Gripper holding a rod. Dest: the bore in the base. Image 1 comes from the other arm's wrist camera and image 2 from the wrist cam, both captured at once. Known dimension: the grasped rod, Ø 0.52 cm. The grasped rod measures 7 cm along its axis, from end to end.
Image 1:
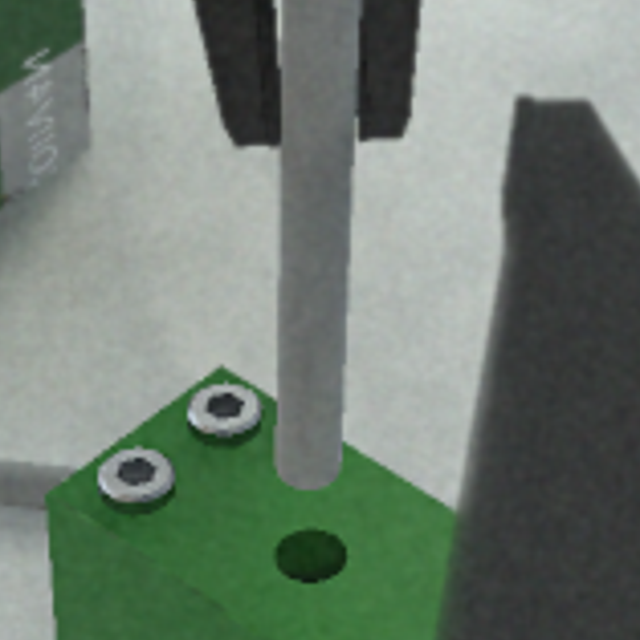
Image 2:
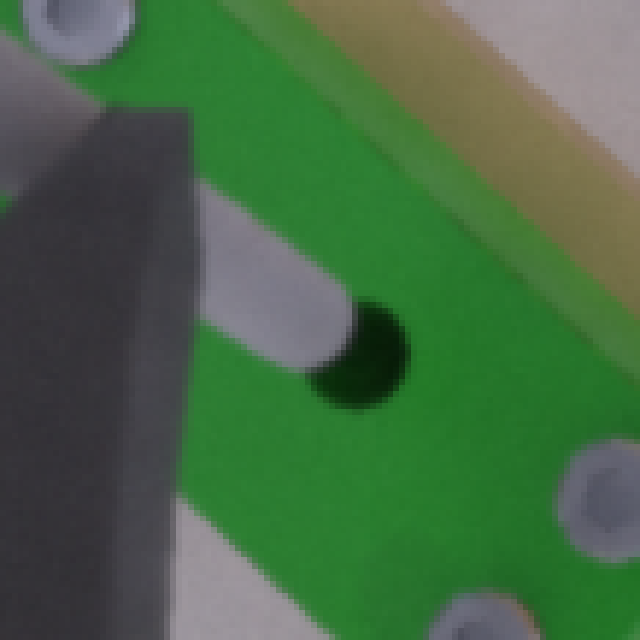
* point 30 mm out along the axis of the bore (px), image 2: (190, 318)
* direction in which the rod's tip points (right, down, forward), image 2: [0.09, 0.21, 0.97]
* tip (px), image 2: (301, 318)
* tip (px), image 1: (308, 464)
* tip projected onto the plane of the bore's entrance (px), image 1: (307, 565)
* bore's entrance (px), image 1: (310, 555)
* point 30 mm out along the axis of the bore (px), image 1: (314, 289)
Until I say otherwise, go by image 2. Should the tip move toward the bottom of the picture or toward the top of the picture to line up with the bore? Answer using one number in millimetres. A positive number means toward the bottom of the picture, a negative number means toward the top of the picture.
+1.2
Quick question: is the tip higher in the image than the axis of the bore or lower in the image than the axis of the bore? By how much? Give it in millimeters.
1.2 mm higher
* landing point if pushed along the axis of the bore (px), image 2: (361, 333)
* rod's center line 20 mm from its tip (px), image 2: (182, 237)
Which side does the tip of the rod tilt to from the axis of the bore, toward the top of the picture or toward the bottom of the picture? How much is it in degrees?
7 degrees down
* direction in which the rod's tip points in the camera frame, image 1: [-0.10, 0.68, 0.72]
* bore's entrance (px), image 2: (355, 354)
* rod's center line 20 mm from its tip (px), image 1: (312, 302)
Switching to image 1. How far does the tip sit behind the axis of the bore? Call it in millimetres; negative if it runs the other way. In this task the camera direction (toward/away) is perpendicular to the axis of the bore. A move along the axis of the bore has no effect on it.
-1.2
